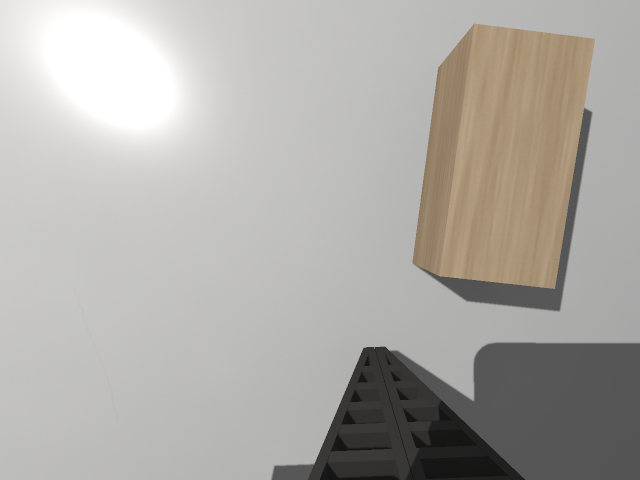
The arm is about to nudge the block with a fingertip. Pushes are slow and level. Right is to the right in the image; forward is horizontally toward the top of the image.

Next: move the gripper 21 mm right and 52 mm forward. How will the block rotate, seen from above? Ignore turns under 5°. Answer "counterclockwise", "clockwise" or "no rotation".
clockwise
